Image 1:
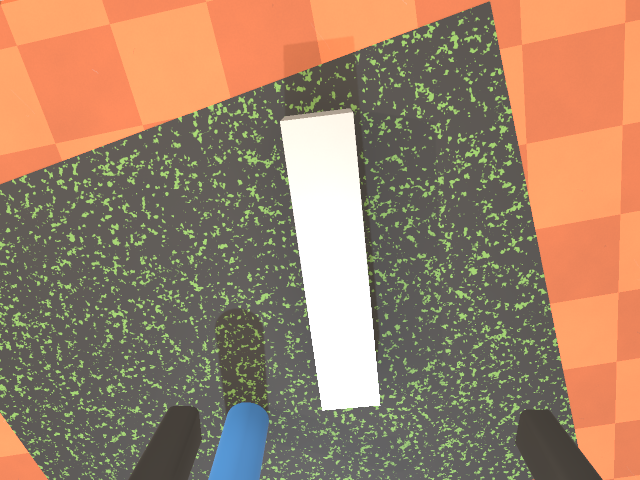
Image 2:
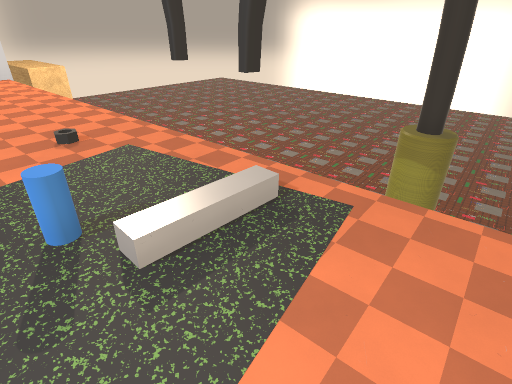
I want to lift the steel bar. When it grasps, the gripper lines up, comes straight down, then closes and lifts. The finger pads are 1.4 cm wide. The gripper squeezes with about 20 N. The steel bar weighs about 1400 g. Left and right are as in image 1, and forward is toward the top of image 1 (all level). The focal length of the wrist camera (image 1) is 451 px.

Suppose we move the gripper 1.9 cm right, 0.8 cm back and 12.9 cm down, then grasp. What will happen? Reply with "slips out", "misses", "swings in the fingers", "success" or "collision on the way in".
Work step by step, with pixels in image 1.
Open fingertips: (295, 272) and (459, 273)
Their height above the table: 1.7 cm
Way in: clear.
The fingers overlap it by 1.2 cm from their tips.
Width at the pads: 3.5 cm
Once gripped, the pads press on it head-on.
Weight: about 1400 g
Center of mass: (335, 268), 0.1 cm horizontally from the middle of where it's gripped
The pads can hold that.
Answer: success
